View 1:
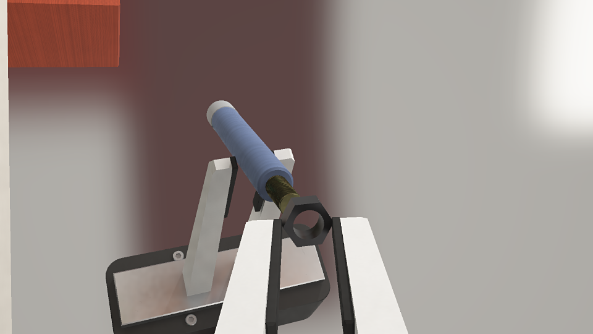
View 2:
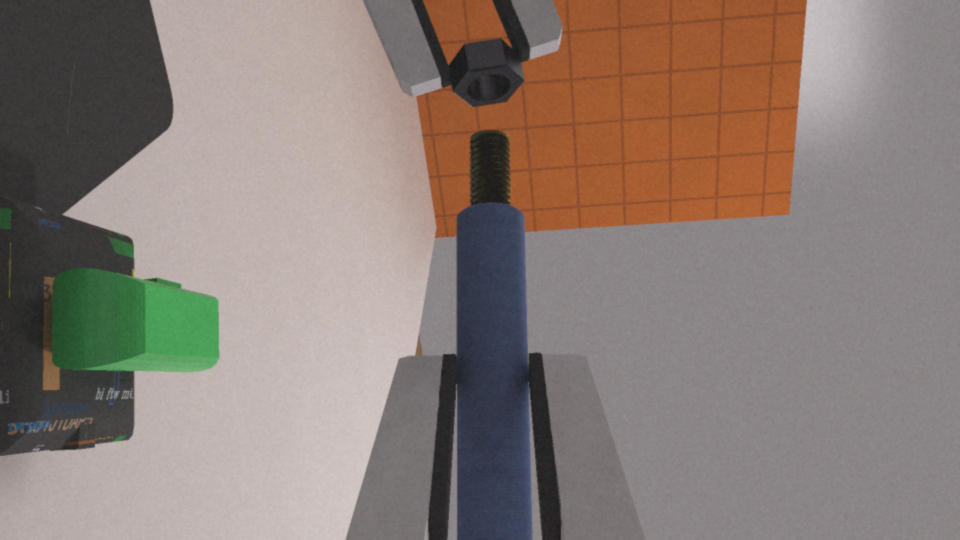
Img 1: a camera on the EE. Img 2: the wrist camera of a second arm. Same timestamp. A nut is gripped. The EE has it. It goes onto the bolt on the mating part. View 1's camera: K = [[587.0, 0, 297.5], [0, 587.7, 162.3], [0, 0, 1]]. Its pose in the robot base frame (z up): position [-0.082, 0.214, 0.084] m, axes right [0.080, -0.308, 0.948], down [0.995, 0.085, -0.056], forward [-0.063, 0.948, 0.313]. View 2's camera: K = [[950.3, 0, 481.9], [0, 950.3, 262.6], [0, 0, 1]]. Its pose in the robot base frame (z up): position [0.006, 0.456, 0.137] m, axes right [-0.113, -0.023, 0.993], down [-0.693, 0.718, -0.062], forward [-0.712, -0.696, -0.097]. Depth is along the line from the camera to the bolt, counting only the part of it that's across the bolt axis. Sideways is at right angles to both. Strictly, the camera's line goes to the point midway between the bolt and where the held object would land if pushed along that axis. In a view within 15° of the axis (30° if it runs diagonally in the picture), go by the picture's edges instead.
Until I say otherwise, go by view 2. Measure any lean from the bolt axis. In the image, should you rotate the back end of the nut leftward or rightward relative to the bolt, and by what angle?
Rightward, 8.5°

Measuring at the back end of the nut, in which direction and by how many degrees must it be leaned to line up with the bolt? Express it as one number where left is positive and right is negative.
-8.5°

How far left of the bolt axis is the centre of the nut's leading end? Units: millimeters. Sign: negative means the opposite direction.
0.0

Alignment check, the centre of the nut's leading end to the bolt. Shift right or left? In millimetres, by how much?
0.0 mm

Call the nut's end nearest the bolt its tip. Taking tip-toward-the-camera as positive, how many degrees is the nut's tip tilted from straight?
6.1 degrees

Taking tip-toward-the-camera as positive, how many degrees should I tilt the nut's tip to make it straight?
-6.1 degrees

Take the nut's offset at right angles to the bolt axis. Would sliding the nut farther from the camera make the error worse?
Yes

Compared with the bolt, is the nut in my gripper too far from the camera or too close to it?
It's too far from the camera.
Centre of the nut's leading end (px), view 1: [304, 216]
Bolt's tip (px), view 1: [291, 204]
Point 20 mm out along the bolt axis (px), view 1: [322, 244]
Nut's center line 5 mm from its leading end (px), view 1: [308, 224]
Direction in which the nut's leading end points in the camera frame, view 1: [-0.18, -0.27, 0.95]
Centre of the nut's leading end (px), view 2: [488, 87]
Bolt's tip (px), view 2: [489, 138]
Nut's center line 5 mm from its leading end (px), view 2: [483, 61]
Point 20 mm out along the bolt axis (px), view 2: [487, 20]
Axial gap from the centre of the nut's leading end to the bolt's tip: 9.1 mm
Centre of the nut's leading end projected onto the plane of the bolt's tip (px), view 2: [489, 142]
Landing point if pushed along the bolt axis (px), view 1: [291, 200]
